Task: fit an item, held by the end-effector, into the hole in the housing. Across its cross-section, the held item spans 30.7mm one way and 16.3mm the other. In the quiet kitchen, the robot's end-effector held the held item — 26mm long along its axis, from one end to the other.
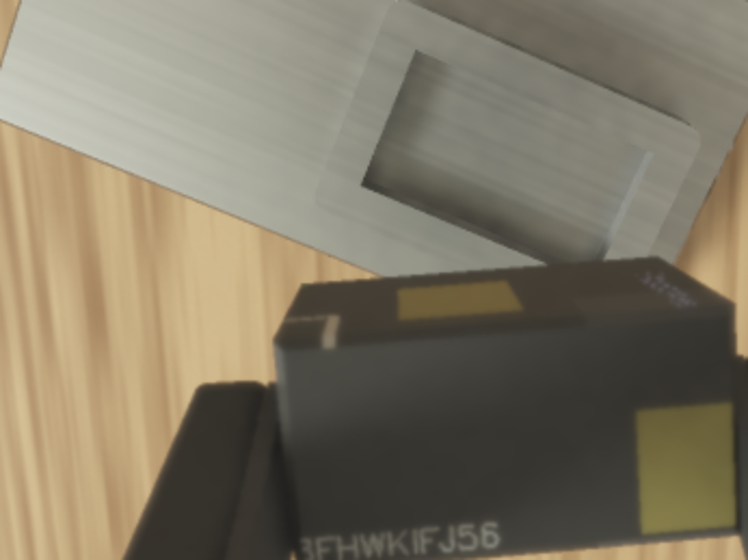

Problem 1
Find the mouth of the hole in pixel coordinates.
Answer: [506, 169]
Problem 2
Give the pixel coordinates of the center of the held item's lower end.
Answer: [486, 360]
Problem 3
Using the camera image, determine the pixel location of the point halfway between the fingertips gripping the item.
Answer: [507, 418]
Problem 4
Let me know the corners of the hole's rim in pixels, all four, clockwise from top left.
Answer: [415, 49], [654, 153], [592, 283], [360, 186]
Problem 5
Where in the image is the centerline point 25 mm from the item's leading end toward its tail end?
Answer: [512, 437]
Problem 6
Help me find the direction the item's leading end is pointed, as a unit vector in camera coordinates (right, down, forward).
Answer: [-0.06, -0.18, 0.98]
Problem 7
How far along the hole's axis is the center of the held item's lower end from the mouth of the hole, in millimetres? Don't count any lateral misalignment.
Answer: Unclear from nearly end-on: about 49 to 66 mm. A look from the side would settle it.
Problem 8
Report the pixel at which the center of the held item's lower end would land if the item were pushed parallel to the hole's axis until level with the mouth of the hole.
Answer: [482, 218]
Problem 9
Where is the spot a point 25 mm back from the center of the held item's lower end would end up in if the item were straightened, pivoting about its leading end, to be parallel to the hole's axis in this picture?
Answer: [490, 481]
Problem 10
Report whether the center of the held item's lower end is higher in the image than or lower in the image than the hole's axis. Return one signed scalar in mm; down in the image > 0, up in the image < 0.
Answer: +6
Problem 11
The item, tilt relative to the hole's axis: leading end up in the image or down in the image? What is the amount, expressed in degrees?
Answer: down, 7°
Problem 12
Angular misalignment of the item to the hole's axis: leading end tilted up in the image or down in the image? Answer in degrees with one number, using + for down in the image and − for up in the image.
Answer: +7
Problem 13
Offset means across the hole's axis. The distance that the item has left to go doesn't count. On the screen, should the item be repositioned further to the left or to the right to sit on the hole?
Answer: It should be repositioned further to the right.
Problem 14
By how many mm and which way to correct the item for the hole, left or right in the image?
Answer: 3 mm right
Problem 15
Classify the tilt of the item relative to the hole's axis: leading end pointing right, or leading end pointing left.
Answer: left
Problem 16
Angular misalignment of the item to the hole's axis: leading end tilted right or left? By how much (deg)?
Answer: left, 3°
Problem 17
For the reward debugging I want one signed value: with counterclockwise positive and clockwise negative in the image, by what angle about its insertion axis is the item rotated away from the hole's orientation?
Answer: 27°
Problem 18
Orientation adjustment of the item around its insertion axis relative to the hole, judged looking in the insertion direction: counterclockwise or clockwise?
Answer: clockwise
